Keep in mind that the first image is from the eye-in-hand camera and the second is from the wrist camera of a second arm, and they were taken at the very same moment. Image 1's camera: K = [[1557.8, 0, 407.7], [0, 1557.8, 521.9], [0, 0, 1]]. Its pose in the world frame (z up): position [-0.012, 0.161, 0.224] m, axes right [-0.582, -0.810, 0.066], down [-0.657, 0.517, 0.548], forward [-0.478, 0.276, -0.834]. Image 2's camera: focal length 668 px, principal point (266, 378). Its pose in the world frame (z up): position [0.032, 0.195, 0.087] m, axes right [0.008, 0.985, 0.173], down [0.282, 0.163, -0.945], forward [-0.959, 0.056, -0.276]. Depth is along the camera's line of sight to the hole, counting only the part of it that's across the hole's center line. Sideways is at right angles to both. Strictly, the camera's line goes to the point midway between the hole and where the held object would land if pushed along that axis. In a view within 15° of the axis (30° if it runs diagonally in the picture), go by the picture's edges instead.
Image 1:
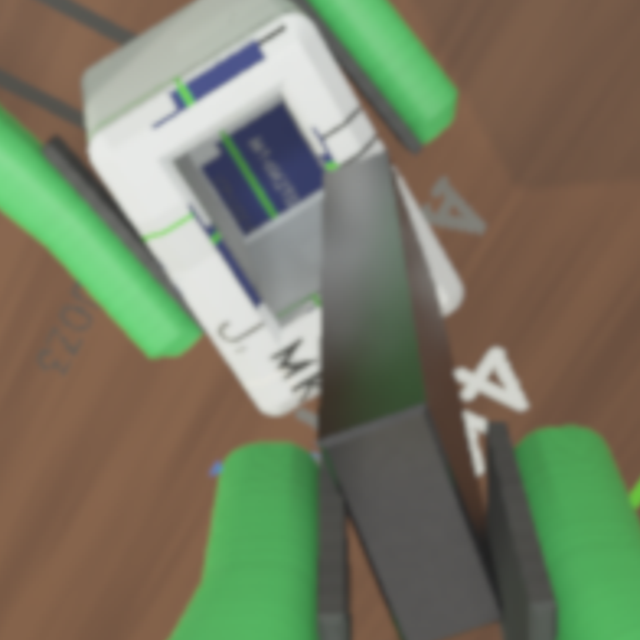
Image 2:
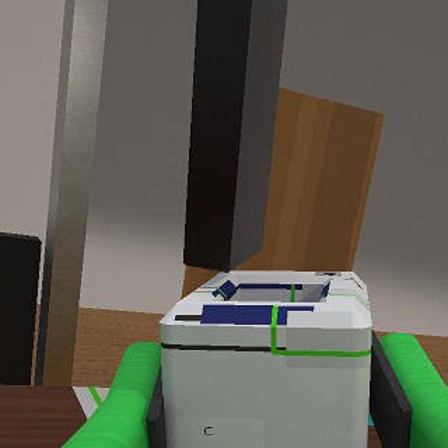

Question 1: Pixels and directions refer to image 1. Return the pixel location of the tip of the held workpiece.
(381, 230)
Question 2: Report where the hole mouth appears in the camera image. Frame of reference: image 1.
(282, 217)
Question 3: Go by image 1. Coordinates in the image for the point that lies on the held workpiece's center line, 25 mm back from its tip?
(389, 302)
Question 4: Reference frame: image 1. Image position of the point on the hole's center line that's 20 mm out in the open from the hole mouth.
(313, 279)
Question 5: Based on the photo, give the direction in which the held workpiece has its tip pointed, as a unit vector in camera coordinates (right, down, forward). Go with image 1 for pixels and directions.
[-0.04, -0.42, 0.91]
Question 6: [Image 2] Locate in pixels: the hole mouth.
(274, 287)
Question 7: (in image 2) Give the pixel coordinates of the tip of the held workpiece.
(224, 258)
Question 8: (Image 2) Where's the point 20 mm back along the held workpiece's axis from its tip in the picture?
(236, 113)
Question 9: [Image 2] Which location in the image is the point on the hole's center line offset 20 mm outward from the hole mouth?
(273, 134)
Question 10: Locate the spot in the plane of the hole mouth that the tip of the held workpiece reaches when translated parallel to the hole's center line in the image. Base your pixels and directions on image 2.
(225, 280)
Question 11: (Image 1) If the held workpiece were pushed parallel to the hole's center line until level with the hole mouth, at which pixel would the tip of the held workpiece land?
(375, 221)
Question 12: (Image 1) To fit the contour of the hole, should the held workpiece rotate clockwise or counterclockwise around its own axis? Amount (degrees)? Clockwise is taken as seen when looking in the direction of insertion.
9.6° counterclockwise
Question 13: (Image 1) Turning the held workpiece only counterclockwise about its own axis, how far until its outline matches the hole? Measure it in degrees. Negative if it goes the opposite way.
9.6
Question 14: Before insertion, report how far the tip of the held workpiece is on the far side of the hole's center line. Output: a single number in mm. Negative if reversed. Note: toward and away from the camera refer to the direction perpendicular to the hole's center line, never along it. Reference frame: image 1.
5.4
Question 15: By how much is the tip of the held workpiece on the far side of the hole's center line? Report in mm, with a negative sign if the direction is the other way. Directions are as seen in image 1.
5.4
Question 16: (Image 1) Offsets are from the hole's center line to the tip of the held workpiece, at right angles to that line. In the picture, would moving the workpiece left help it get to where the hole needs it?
Yes
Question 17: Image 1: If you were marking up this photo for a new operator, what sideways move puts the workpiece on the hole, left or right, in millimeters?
Left, 7.9 mm
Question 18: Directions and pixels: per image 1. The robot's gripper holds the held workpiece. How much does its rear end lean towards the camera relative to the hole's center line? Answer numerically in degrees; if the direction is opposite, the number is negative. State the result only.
6.6
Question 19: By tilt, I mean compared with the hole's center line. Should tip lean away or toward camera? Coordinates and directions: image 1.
toward
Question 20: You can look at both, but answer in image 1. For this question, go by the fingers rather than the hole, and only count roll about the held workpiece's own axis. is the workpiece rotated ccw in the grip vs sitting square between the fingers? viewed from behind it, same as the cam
yes
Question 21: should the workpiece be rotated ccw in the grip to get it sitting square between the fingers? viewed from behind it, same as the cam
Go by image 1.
no
